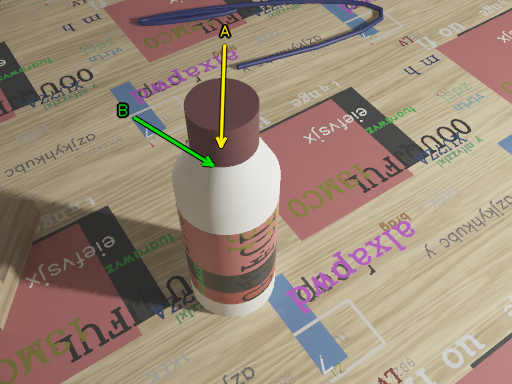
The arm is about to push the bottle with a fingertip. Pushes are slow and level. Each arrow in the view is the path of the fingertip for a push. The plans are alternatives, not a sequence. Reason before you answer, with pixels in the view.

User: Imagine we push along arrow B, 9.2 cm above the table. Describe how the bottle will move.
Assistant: Center of mass: (229, 219)
Path: (134, 117) to (212, 164)
The push is 9.2 cm up, and the edge of the base is 2.3 cm past the center of mass.
Tipping takes table friction over about 0.2, and most tables have more.
Answer: It starts to tip over.

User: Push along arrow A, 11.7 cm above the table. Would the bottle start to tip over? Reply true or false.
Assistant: Center of mass: (229, 219)
Path: (224, 45) to (221, 146)
The push is 11.7 cm up, and the edge of the base is 2.3 cm past the center of mass.
Tipping takes table friction over about 0.2, and most tables have more.
Answer: true
